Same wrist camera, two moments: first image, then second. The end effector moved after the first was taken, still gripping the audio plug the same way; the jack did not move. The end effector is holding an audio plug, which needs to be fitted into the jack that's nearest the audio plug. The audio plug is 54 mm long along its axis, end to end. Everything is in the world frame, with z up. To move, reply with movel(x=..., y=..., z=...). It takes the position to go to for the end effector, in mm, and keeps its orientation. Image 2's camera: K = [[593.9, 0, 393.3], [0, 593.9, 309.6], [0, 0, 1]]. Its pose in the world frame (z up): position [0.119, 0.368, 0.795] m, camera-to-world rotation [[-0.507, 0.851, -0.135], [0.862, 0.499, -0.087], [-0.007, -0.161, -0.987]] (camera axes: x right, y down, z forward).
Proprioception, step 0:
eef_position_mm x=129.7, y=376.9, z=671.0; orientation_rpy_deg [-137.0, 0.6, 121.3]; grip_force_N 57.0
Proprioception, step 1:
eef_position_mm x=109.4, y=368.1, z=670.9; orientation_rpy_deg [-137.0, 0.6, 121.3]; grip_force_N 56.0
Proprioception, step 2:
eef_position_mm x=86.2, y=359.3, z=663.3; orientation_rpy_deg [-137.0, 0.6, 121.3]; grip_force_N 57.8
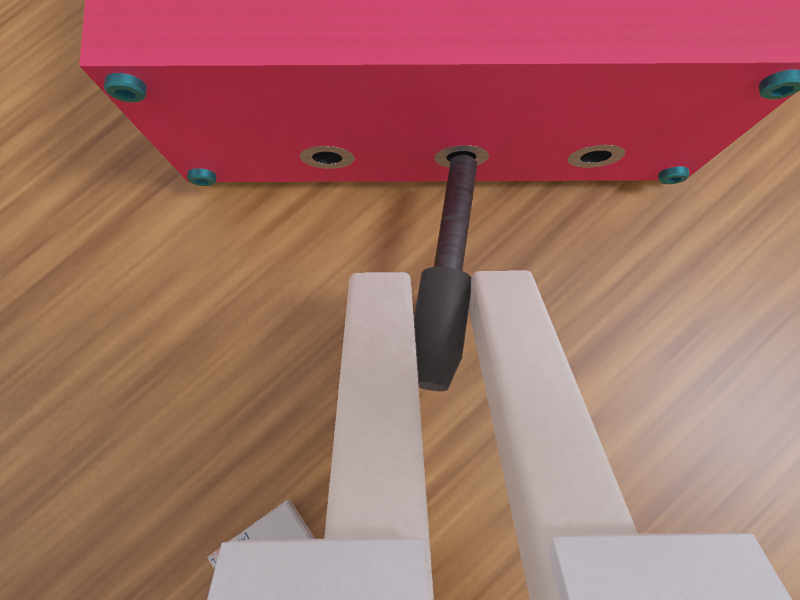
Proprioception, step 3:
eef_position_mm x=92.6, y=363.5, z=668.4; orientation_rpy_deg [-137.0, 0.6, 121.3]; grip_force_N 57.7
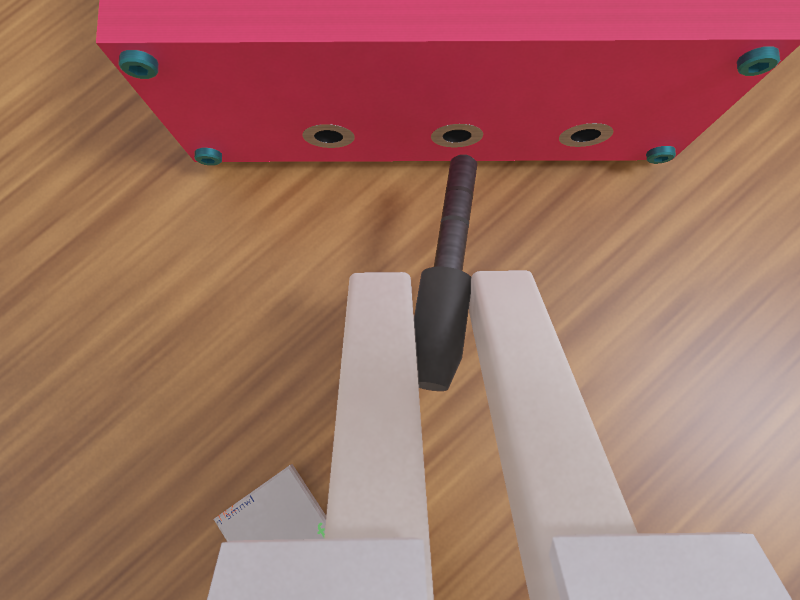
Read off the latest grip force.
57.7 N
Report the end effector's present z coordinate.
668.4
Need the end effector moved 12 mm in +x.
movel(x=104.6, y=363.5, z=668.4)
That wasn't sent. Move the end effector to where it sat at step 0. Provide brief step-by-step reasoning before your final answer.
Now at x=92.6, y=363.5, z=668.4
Move by x=37.1, y=13.4, z=2.6
x: 92.6 + 37.1 = 129.7
y: 363.5 + 13.4 = 376.9
z: 668.4 + 2.6 = 671.0
=> movel(x=129.7, y=376.9, z=671.0)
